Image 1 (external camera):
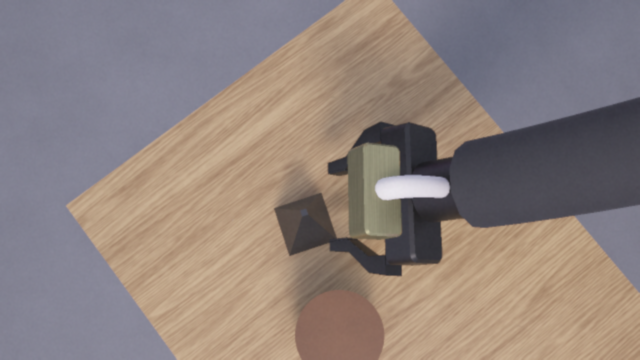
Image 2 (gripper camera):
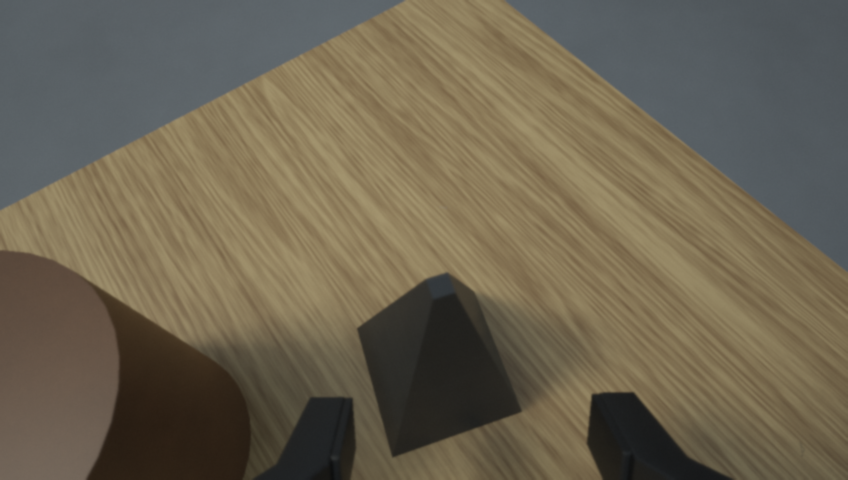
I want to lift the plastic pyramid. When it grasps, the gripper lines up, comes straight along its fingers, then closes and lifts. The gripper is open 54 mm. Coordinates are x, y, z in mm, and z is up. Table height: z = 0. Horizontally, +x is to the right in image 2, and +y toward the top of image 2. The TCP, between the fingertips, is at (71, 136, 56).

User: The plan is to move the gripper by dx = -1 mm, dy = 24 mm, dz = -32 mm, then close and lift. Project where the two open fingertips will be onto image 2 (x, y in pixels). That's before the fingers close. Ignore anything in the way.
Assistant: (370, 354) and (544, 351)

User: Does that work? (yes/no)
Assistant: yes

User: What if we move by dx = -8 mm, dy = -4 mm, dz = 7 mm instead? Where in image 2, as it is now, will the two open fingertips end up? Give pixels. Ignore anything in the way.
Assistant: (313, 438) and (564, 434)

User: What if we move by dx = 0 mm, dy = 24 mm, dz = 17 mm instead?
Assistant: (351, 297) and (592, 293)

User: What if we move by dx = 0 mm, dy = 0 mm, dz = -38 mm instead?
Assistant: (371, 439) and (552, 436)

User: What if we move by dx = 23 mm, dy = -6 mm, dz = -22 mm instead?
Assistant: (451, 457) and (655, 454)

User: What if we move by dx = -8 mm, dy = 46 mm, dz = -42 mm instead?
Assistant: (355, 300) and (510, 297)

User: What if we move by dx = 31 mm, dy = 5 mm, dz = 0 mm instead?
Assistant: (487, 399) and (716, 395)
